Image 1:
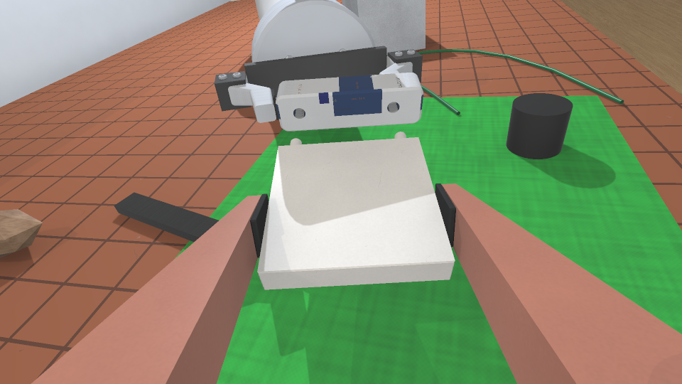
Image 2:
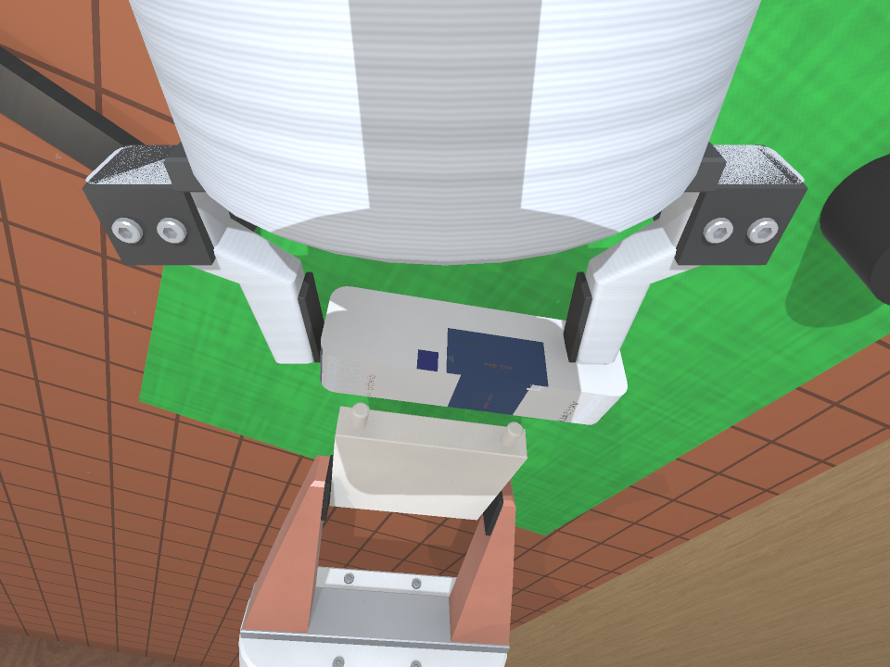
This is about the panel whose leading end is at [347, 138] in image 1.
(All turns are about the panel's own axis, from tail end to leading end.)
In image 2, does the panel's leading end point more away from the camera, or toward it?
Toward
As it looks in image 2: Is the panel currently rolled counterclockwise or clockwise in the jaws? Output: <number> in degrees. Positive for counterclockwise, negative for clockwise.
0
